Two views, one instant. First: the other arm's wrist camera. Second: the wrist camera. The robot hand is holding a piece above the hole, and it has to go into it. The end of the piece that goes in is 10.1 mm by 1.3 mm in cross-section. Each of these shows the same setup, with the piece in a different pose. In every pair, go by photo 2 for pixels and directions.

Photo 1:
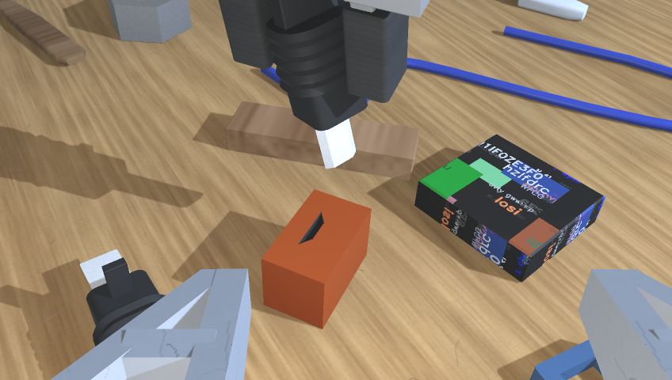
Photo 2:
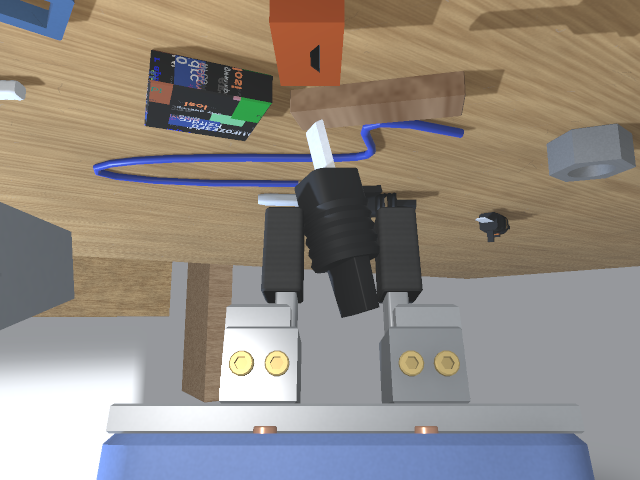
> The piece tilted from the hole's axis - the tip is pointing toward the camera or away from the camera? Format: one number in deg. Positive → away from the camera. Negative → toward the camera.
4.0

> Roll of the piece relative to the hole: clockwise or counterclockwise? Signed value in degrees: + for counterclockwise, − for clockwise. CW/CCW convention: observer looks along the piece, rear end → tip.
-29.8

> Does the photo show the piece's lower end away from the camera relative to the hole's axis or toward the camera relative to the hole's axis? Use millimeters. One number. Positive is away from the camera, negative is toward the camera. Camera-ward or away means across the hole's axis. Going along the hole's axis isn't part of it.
14.4

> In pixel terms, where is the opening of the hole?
(315, 59)

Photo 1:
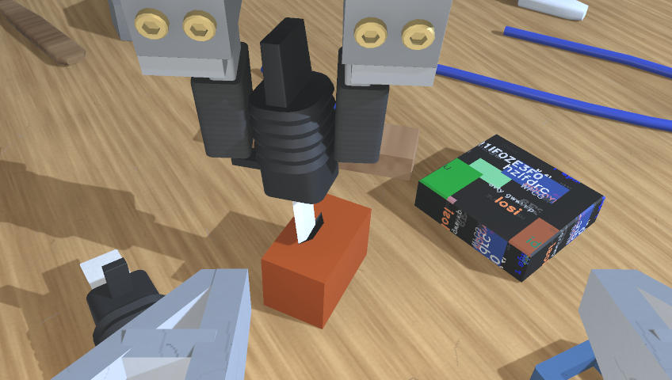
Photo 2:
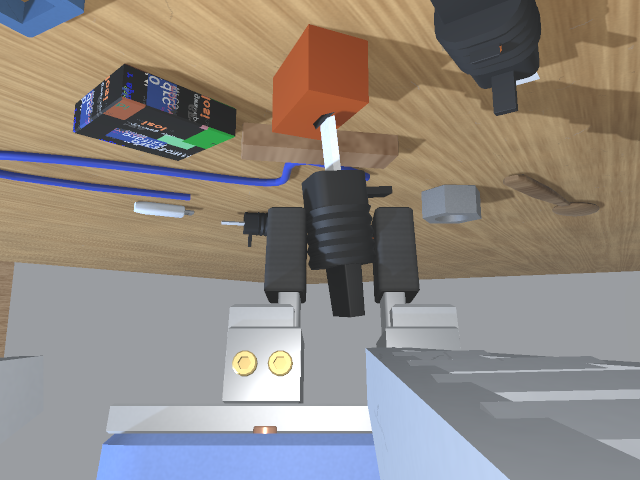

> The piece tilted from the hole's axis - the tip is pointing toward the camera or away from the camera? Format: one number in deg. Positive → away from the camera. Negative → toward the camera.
-3.0

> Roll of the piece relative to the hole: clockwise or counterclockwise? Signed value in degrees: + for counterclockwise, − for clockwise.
4.5

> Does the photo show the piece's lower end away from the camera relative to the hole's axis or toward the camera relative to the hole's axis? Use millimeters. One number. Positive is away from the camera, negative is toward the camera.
-2.6

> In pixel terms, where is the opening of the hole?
(321, 120)

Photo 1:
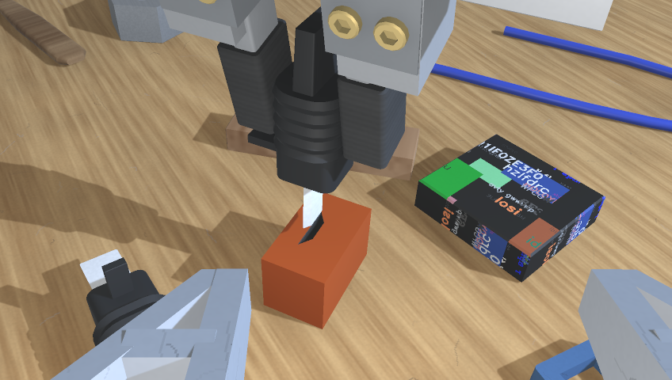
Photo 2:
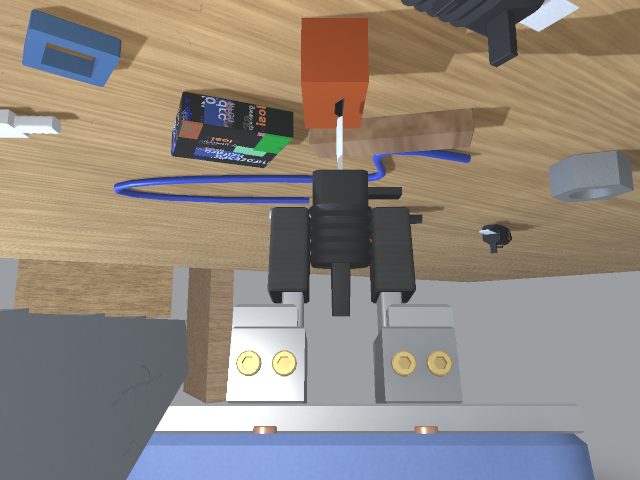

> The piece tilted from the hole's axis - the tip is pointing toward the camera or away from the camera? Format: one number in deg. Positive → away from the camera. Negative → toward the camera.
0.0

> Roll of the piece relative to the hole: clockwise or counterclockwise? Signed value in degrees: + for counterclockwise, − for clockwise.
0.0

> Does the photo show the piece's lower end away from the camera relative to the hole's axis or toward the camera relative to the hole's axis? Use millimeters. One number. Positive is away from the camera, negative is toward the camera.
0.0

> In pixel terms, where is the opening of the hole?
(339, 108)
